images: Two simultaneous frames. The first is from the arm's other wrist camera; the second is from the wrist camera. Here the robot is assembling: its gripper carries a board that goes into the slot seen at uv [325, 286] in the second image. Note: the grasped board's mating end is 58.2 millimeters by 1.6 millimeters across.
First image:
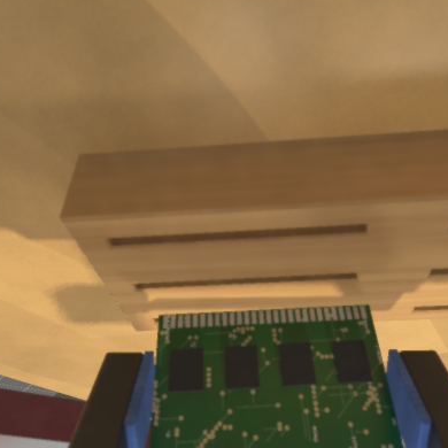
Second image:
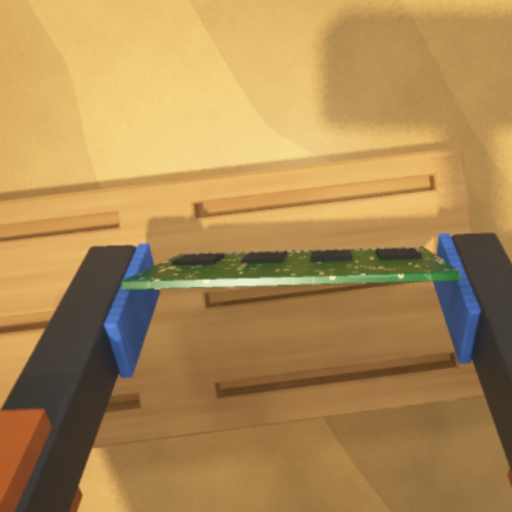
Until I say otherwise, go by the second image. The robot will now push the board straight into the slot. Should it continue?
Not yet. Tilt the board's tail end 3 degrees right, pivoting on its leading end. Twist it 5 degrees counterclockwise, as seen from its tail end. Shift the board 6 mm right and 9 mm down in the image. Then slide it straight in.
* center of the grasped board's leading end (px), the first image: (264, 310)
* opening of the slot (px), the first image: (244, 282)
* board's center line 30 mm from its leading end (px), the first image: (275, 432)
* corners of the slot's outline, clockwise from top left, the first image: (132, 284), (359, 273), (357, 280), (136, 290)
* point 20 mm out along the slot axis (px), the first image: (245, 358)
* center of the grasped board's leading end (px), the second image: (302, 253)
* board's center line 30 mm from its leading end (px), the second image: (292, 274)
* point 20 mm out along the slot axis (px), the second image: (328, 305)
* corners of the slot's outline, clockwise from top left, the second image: (203, 294), (444, 264), (446, 278), (205, 308)
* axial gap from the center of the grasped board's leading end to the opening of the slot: 4 mm
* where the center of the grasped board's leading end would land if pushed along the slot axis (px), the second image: (302, 251)
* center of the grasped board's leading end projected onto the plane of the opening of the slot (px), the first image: (264, 297)
